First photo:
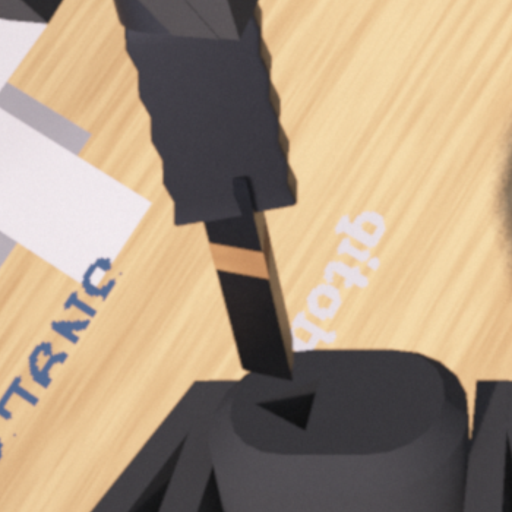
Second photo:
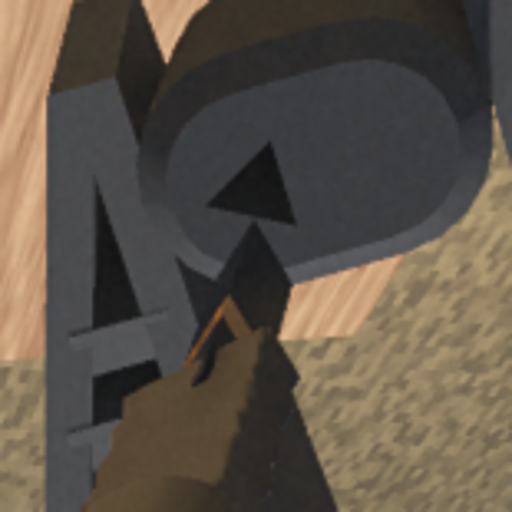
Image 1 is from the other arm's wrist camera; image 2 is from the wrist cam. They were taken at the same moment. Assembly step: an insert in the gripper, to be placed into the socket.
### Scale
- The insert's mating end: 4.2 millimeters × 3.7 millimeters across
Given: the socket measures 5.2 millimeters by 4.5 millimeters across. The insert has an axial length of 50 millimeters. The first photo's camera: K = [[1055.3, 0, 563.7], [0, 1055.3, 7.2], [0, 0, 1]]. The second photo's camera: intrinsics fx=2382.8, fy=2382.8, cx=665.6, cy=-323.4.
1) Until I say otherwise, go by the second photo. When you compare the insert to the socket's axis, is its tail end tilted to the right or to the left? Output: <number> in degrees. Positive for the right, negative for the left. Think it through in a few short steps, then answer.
Tip at (254, 260)
20 mm back along its center line: (193, 445)
If it were straight, that would be at (217, 437)
The difference has a component of 20.9 px to the left
At about 22.64 px/mm, that's 20.9 / 22.64 = 0.9 mm
Its tail end leans asin(0.9 / 20) = 3° that way, so its tip points to the right
Answer: -3
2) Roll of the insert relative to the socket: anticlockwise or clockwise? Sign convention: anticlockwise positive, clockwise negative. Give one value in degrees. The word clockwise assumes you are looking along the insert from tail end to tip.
13
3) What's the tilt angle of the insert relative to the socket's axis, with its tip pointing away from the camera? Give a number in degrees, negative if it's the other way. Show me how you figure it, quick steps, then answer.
Tip at (254, 260)
20 mm back along its center line: (193, 445)
If it were straight, that would be at (217, 437)
The difference has a component of 12.7 px further from the camera
At about 21.24 px/mm, that's 12.7 / 21.24 = 0.6 mm
Its tail end leans asin(0.6 / 20) = 2° that way, so its tip points nearer to the camera
Answer: -2
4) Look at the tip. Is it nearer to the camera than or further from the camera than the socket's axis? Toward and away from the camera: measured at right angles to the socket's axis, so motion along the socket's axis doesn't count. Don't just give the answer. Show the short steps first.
The second photo: tip at (254, 260), socket at (257, 190)
The first photo: tip at (276, 364), socket at (293, 403)
Let g be the gap along the axis, d the offset away from the second photo's camera, and s the offset to the right in the second photo
s ≈ 0.6 mm
In the second photo it looks 3.6 mm out along the axis: 0.36 g + 0.93 d - 0.01 s = 3.6
In the first photo it looks 3.0 mm out along the axis: 0.7 g - 0.48 d - 0.53 s = 3.0
Solving: g = 5.8 mm, d = 1.6 mm
Answer: further
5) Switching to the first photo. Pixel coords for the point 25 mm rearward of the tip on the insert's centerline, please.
(204, 68)
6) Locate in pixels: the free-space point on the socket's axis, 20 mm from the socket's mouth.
(259, 191)
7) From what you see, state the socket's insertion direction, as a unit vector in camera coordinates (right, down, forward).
[0.00, 0.89, 0.45]
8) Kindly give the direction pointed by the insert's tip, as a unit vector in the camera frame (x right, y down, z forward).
[0.05, 0.89, 0.45]
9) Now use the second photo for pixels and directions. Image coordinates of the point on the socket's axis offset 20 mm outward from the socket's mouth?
(222, 346)
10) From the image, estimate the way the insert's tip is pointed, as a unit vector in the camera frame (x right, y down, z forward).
[-0.04, -0.17, 0.98]
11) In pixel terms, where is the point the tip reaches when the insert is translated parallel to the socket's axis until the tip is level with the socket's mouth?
(262, 219)
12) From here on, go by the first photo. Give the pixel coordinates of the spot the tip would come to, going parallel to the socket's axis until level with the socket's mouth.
(285, 421)
